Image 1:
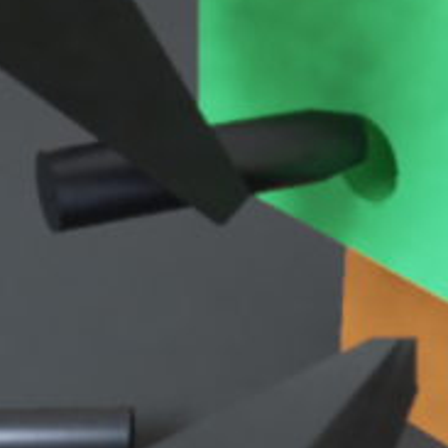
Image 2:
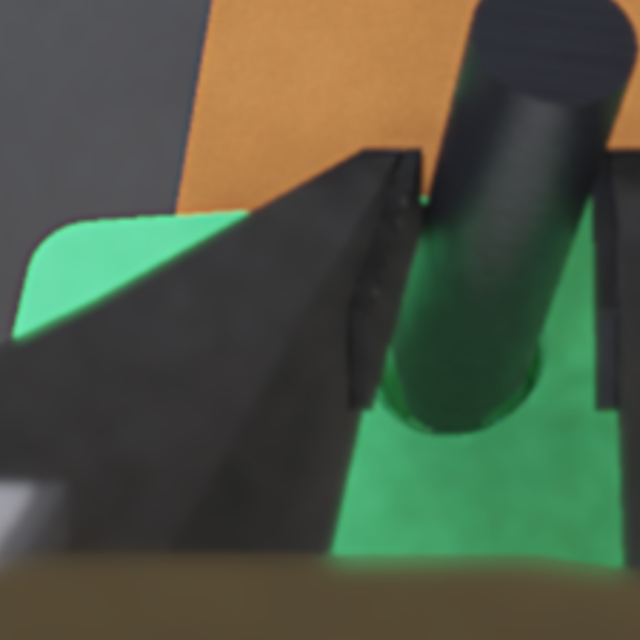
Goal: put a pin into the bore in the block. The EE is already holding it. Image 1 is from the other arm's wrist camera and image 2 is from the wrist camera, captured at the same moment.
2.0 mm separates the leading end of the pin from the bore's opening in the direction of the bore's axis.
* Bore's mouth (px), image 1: (362, 161)
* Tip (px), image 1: (356, 138)
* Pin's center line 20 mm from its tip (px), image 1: (238, 158)
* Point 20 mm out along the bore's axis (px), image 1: (269, 199)
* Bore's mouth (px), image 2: (457, 353)
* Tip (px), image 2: (449, 391)
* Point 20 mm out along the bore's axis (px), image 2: (419, 225)
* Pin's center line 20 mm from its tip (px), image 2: (486, 264)
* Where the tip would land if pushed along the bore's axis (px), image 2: (452, 402)
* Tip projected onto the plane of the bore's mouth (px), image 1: (365, 134)
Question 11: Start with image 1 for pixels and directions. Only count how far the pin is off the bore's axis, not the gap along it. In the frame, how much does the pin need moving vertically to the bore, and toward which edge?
3.9 mm, toward the bottom edge
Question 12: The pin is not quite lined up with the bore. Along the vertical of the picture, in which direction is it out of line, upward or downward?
Upward
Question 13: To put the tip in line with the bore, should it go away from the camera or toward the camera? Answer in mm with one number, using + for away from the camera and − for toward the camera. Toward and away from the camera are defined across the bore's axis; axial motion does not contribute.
3.1
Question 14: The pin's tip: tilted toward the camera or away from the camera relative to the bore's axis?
Toward
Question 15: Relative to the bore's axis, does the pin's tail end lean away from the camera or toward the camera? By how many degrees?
15 degrees away
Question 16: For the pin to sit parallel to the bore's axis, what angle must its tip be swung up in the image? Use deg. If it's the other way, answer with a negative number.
11
